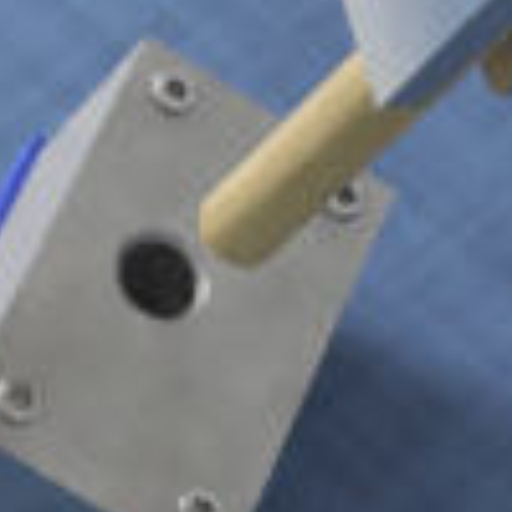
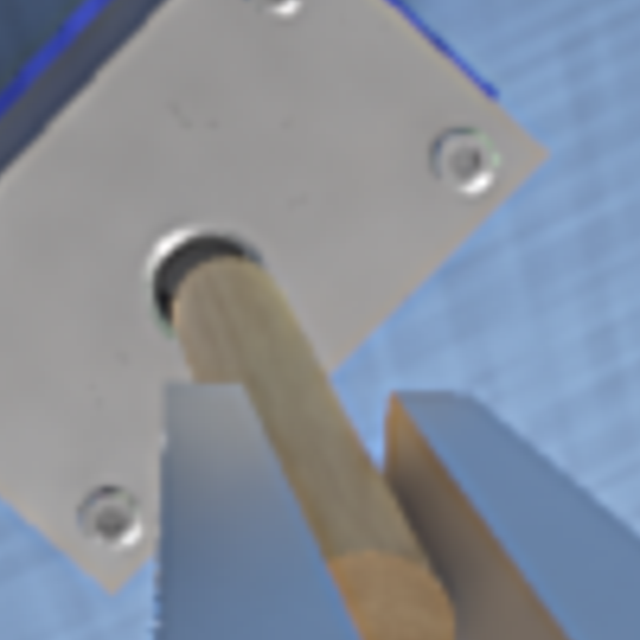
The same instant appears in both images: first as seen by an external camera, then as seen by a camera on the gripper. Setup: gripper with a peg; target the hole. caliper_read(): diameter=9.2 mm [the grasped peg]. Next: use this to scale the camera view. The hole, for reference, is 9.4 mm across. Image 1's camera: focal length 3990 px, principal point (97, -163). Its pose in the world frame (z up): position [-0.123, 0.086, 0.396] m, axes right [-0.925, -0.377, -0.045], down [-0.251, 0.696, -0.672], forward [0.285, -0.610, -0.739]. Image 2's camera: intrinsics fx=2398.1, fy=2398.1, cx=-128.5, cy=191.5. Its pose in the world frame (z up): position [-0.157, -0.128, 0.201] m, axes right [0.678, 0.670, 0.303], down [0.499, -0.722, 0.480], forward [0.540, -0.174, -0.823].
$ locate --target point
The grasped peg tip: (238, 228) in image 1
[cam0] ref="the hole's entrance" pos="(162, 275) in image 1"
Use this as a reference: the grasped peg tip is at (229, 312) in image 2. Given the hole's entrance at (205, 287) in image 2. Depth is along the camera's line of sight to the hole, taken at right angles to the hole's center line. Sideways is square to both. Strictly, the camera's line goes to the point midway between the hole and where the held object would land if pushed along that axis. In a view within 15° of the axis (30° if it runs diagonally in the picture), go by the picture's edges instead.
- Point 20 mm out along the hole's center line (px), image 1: (237, 202)
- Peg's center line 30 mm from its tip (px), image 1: (362, 109)
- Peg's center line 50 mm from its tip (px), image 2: (315, 512)
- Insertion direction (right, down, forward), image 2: [0.04, -0.19, 0.98]
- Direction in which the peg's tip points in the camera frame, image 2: [0.04, -0.19, 0.98]
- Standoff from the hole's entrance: 18.7 mm
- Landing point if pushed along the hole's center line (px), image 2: (207, 261)
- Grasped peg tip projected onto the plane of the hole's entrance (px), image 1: (167, 296)
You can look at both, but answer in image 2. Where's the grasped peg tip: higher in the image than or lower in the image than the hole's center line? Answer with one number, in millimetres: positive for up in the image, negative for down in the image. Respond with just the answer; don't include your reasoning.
2.5
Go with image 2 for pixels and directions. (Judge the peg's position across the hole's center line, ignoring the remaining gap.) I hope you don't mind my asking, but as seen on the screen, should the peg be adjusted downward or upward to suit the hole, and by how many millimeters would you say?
Downward, 2.5 mm
